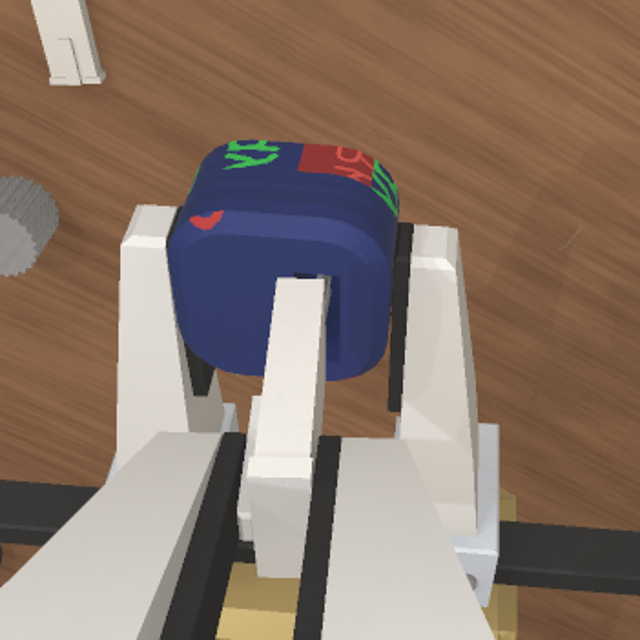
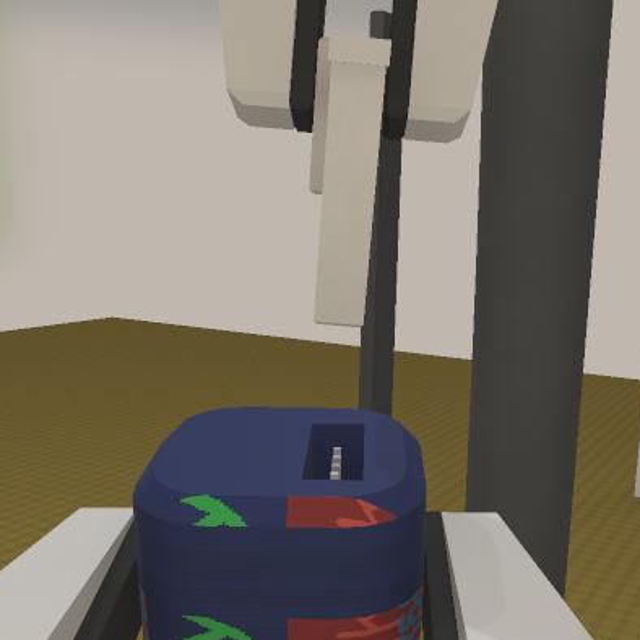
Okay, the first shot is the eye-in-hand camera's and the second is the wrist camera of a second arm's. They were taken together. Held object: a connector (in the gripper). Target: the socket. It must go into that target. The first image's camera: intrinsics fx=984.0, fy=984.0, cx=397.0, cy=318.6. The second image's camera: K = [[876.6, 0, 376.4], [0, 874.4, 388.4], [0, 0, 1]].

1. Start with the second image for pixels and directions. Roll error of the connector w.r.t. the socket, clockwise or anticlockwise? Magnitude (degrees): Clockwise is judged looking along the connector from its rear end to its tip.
0.0°

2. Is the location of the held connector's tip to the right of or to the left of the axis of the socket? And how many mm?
0 mm

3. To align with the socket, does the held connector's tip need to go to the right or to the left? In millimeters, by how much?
0 mm

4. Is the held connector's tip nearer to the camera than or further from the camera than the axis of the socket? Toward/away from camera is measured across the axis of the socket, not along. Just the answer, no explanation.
Further

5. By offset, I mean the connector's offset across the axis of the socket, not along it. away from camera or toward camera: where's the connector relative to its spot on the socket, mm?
away from camera, 9 mm

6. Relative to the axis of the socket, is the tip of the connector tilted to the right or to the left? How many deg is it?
Left, 4.1°

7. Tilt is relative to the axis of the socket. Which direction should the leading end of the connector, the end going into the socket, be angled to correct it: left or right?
right

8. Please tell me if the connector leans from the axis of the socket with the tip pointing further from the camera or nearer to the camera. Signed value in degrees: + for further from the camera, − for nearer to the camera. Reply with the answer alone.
+1.5
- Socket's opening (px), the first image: (317, 319)
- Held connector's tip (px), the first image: (302, 324)
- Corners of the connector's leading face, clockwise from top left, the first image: (277, 275), (324, 277), (326, 369), (283, 368)
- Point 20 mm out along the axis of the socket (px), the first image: (291, 453)
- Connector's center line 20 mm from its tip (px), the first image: (287, 486)
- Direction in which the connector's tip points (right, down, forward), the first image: [0.00, -0.69, 0.72]
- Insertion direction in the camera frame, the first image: [0.07, -0.67, 0.74]
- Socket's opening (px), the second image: (335, 449)
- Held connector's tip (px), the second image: (340, 309)
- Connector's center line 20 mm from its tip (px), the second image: (357, 94)
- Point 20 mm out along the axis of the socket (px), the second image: (336, 229)
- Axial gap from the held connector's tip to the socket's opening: 11 mm
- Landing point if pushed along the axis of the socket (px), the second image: (340, 415)
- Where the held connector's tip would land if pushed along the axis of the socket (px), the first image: (317, 256)
